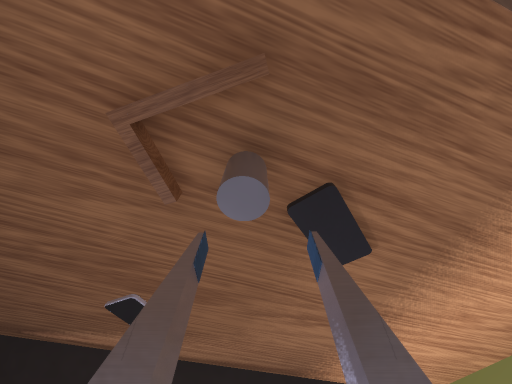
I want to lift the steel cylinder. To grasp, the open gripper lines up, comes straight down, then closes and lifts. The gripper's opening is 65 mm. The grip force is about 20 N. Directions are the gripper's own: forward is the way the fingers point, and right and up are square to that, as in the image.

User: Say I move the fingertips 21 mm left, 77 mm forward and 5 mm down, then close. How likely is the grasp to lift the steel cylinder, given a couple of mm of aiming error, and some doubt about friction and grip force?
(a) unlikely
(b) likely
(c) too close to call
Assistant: c

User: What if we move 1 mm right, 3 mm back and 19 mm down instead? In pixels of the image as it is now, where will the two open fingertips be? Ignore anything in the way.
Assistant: [212, 264] and [307, 263]

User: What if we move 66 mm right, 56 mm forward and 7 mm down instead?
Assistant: [294, 201] and [366, 200]

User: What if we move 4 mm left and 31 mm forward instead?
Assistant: [210, 211] and [293, 210]

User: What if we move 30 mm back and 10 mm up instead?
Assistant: [191, 268] and [324, 267]
